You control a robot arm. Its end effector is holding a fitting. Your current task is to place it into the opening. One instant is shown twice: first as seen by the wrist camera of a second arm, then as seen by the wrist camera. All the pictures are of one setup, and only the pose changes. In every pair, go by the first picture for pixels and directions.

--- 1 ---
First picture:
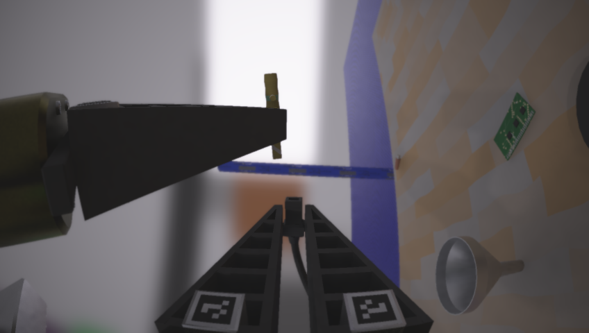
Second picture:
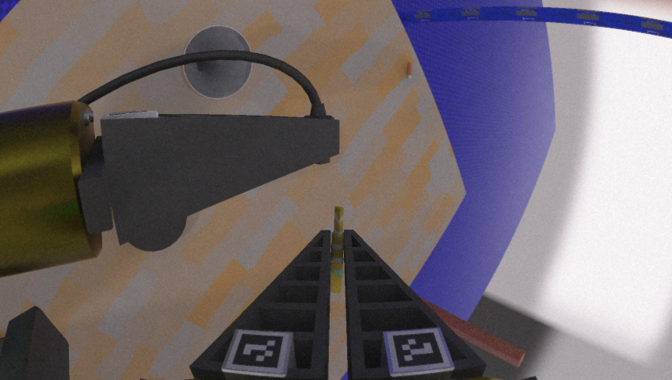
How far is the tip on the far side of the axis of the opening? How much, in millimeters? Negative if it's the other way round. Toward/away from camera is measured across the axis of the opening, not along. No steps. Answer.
+6.2

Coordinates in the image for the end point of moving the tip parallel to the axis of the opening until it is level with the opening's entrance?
[278, 194]

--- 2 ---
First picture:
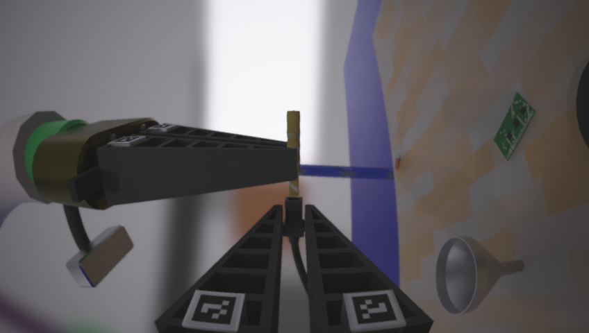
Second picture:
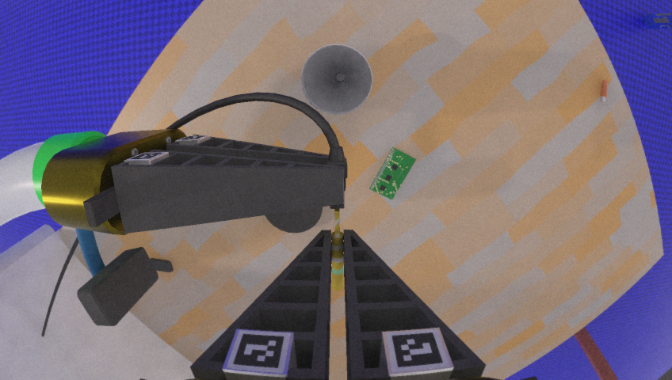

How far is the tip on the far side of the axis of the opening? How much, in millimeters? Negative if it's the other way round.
0.0

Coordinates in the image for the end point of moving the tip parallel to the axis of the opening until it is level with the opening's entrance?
[293, 198]

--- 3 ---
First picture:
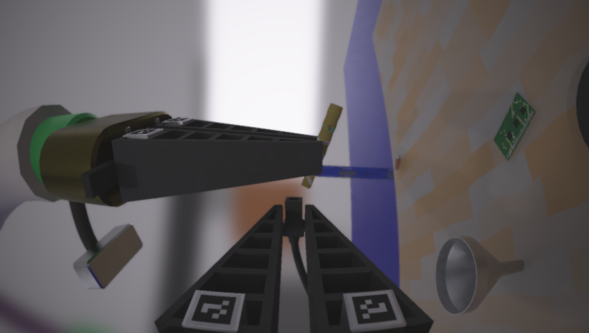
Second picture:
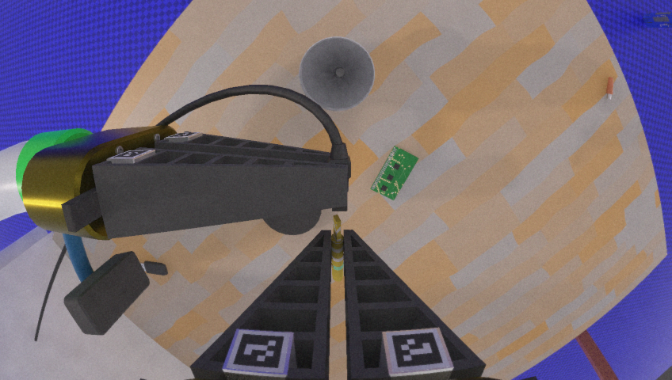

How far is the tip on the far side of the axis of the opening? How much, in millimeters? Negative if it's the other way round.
-1.5

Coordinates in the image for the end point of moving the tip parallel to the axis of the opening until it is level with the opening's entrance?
[305, 200]

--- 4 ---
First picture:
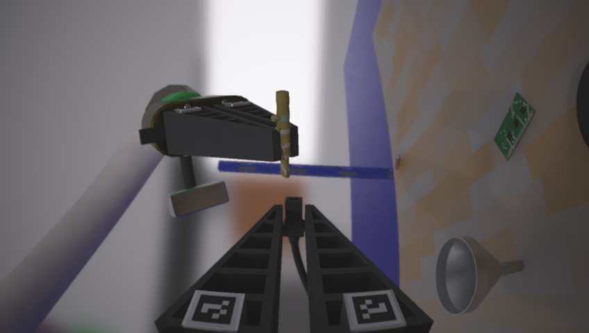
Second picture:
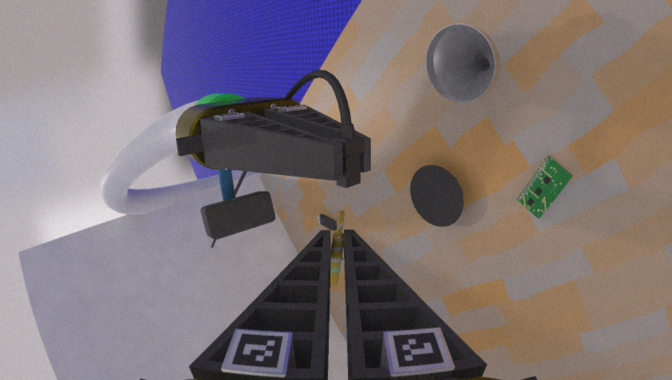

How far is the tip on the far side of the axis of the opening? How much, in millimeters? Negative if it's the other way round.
+0.3

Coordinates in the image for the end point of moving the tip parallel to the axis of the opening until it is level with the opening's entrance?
[285, 198]
